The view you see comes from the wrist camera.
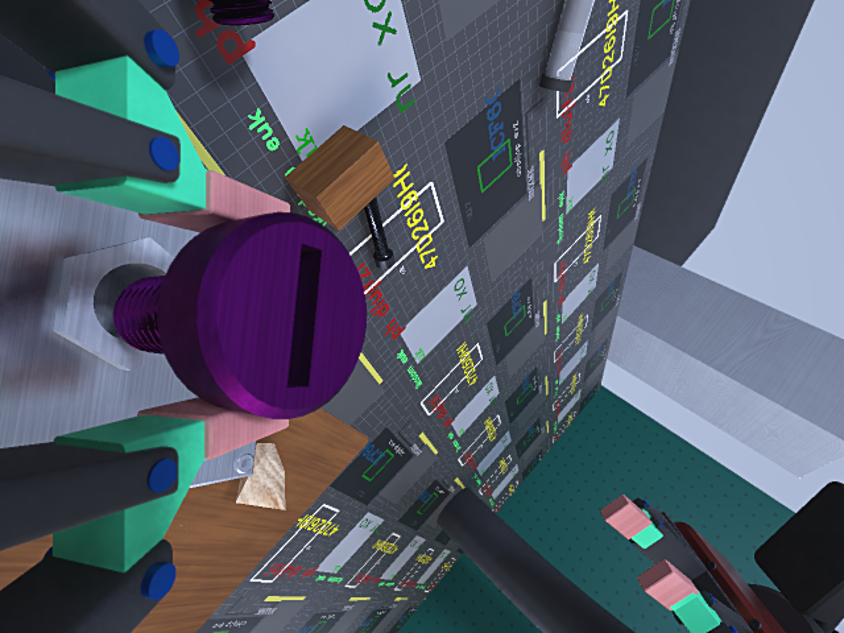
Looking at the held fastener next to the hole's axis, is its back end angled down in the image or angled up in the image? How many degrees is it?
0 degrees
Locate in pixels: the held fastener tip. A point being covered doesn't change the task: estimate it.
(154, 315)
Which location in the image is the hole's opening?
(141, 303)
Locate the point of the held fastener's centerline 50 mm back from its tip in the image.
(278, 315)
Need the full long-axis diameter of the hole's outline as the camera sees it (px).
89 px
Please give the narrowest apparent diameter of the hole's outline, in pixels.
80 px
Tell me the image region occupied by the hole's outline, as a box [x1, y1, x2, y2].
[93, 263, 181, 343]
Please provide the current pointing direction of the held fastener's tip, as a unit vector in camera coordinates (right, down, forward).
[-0.83, 0.00, 0.56]
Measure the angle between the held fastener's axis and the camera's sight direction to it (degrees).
24 degrees
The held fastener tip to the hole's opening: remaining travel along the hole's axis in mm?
7.1 mm
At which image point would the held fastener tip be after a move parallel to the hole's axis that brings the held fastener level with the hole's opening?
(142, 315)
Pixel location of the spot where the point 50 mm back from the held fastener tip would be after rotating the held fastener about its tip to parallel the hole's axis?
(278, 316)
